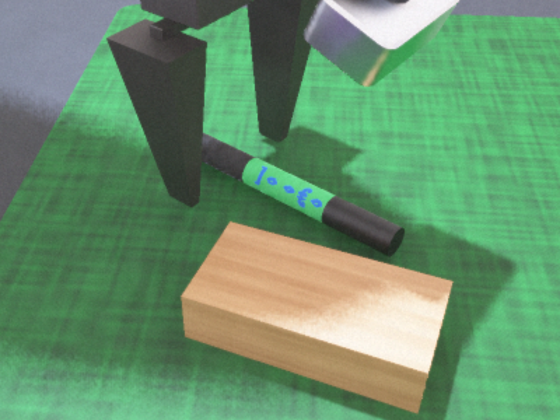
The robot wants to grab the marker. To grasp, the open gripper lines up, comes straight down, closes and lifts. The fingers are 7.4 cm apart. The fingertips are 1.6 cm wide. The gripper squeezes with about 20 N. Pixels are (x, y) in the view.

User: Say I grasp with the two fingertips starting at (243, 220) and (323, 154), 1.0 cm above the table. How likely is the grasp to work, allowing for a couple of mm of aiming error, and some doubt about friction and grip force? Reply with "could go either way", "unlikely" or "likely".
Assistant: could go either way
